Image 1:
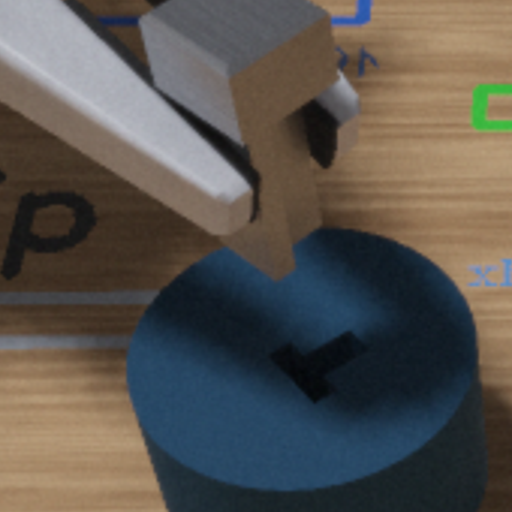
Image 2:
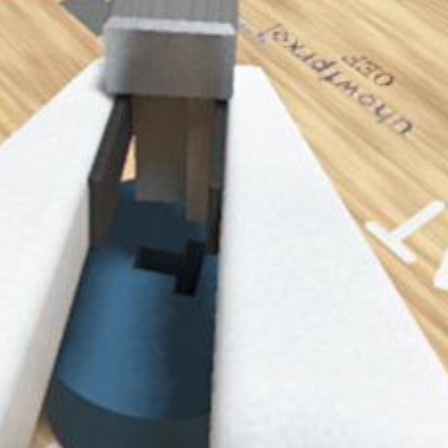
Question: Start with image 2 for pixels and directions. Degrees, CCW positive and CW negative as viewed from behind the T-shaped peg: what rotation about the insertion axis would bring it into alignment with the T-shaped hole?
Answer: -9°
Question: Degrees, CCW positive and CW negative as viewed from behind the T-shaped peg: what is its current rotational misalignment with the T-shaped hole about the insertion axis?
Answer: 9°
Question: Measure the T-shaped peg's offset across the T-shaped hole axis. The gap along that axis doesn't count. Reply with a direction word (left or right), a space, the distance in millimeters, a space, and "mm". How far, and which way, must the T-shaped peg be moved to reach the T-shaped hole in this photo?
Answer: left 1.0 mm
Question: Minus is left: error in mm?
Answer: 1.0 mm
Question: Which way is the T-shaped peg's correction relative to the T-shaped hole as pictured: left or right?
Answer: Left
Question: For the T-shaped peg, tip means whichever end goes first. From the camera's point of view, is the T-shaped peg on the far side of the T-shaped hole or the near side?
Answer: The near side
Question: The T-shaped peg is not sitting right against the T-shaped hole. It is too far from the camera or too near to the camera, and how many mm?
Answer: Too near to the camera, by 3.9 mm.
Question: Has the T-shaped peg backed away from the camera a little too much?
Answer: No
